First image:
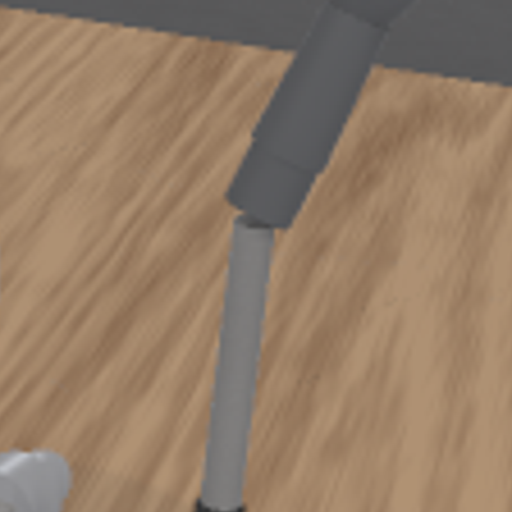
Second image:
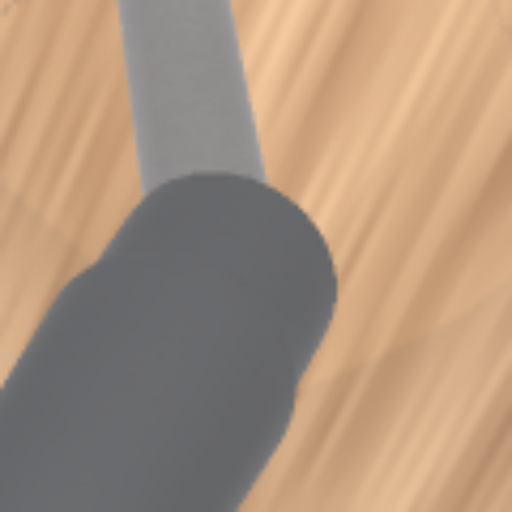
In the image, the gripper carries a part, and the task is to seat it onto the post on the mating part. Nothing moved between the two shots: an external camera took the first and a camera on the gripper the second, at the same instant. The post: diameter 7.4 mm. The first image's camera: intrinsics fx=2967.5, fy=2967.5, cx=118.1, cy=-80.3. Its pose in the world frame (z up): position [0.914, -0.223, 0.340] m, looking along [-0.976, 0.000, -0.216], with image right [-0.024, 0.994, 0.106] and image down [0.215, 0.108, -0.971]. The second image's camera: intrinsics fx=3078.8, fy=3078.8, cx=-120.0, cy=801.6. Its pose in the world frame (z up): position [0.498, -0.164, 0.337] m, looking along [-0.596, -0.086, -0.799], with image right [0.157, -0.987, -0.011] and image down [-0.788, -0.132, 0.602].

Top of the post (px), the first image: (254, 222)
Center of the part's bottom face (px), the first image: (257, 212)
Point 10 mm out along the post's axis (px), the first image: (261, 167)
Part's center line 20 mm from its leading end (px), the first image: (308, 111)
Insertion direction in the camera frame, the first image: [-0.11, 0.97, 0.22]
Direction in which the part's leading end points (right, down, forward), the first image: [-0.44, 0.89, 0.15]
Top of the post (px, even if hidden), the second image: (219, 280)
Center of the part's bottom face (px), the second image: (225, 277)
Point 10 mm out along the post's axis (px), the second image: (233, 366)
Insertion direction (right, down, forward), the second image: [0.01, -0.60, 0.80]
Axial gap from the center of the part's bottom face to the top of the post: 2 mm
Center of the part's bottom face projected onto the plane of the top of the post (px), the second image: (222, 258)
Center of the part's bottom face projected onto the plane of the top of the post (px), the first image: (255, 224)

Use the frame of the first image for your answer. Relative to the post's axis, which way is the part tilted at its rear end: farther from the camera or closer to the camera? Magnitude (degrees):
5 degrees farther

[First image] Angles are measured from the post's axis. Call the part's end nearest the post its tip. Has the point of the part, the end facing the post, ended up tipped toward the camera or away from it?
Toward the camera

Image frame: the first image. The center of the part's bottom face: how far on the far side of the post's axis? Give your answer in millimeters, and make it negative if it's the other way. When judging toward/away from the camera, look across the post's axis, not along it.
-1

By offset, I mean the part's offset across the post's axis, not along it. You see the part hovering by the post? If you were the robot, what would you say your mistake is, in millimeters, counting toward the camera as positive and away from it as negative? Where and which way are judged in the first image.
+1 mm

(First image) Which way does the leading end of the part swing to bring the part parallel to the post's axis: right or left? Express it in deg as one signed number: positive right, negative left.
20

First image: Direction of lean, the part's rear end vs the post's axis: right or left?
Right

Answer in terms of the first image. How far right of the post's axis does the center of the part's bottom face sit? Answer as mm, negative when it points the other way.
0

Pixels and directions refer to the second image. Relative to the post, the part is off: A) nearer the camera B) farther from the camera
A
